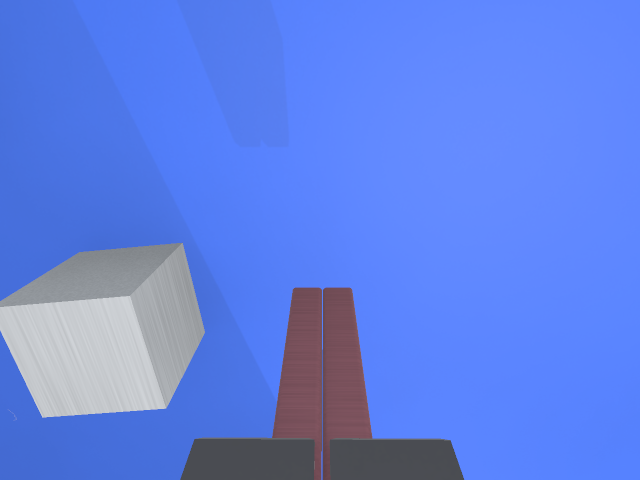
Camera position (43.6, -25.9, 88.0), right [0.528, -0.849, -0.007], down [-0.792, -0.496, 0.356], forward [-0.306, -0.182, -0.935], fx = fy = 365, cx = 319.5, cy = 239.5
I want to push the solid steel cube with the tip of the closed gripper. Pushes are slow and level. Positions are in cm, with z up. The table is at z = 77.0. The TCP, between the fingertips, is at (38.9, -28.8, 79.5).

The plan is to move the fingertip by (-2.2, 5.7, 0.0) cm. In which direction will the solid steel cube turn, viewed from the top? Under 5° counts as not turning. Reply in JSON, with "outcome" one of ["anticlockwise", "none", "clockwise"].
{"outcome": "anticlockwise"}

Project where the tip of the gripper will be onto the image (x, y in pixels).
(93, 285)

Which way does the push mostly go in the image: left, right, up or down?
left

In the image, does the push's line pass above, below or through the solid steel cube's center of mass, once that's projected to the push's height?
Above it

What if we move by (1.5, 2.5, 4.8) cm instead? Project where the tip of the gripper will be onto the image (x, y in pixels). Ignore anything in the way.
(217, 364)

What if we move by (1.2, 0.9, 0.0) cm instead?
(317, 271)

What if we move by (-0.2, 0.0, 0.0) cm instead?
(318, 327)

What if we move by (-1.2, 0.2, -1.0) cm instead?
(296, 329)
